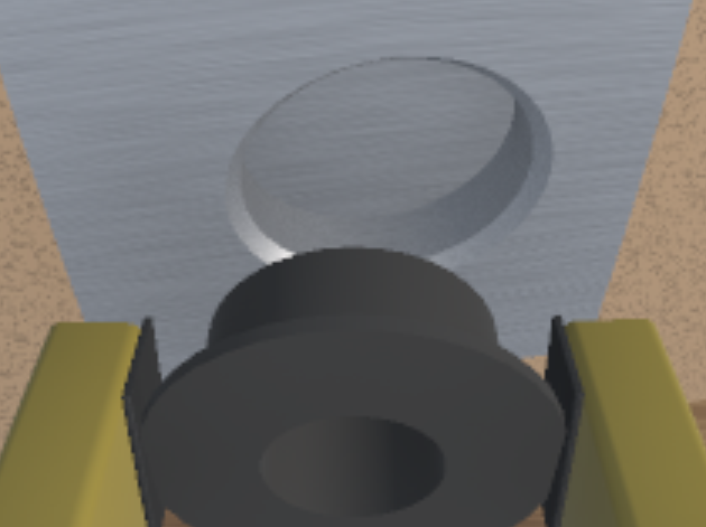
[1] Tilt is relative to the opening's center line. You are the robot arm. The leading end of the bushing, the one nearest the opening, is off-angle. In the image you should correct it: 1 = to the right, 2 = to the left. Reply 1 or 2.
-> 2
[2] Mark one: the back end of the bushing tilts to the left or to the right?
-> left
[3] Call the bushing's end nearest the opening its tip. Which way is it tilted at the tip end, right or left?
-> right
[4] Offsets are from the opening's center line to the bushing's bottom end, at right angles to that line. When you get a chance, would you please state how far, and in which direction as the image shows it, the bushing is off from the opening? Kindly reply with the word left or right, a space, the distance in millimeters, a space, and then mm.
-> left 9 mm
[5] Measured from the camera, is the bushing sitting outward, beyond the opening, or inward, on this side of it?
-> Outward
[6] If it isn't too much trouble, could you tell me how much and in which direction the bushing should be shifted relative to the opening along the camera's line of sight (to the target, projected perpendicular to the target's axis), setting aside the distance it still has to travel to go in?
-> 12 mm toward the camera
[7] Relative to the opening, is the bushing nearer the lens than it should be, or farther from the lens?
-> Farther
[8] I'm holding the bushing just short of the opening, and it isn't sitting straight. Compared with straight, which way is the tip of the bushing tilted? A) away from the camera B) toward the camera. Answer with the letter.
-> A
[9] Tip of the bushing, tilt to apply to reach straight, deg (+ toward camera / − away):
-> 7°
